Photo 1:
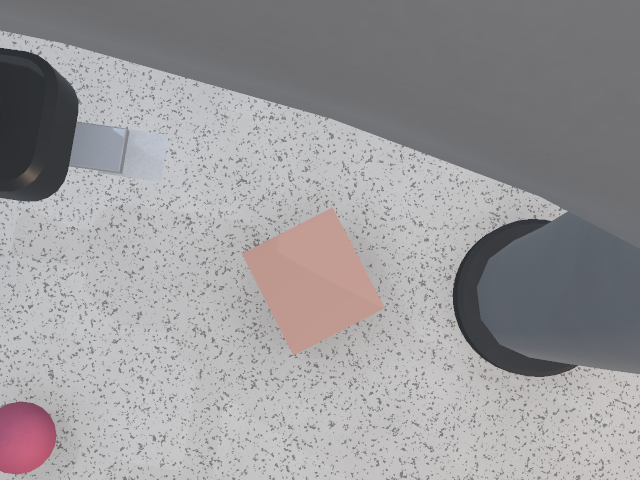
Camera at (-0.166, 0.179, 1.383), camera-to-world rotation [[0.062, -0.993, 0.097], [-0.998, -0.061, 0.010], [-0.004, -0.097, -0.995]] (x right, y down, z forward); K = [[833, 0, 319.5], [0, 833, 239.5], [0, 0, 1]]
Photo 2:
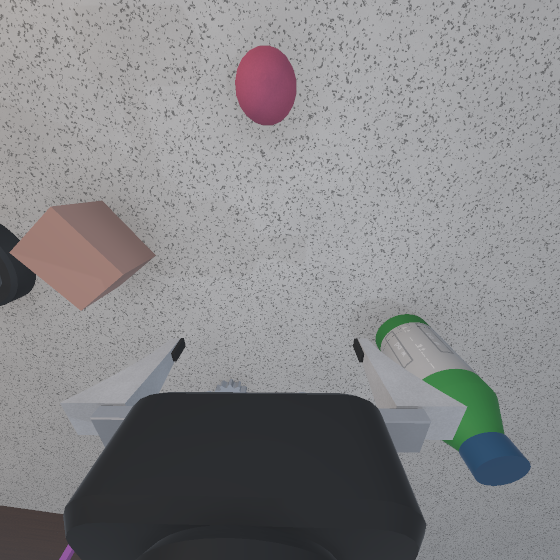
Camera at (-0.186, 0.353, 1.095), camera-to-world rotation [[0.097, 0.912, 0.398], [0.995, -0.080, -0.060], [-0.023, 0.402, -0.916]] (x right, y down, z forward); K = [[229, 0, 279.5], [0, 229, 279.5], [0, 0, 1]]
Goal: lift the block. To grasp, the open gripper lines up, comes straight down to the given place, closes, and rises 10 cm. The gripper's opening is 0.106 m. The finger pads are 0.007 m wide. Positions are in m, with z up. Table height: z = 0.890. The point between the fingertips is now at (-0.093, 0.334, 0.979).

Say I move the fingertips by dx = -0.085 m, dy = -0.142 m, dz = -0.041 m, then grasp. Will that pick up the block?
No.

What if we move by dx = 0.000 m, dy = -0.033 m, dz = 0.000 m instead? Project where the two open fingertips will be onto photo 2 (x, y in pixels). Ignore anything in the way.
(135, 345) and (300, 345)

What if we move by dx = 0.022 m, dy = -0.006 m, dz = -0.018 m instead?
(195, 350) and (338, 351)

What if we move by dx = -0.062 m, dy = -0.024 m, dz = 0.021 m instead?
(78, 263) and (314, 262)

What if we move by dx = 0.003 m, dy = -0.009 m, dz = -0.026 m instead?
(188, 323) and (330, 323)

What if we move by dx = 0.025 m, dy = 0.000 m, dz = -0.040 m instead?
(212, 335) and (339, 335)

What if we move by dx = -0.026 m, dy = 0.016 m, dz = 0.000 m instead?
(200, 304) and (382, 304)

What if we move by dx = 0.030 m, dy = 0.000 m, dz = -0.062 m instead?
(220, 325) and (334, 325)

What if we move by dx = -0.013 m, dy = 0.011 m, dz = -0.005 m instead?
(199, 318) and (369, 318)
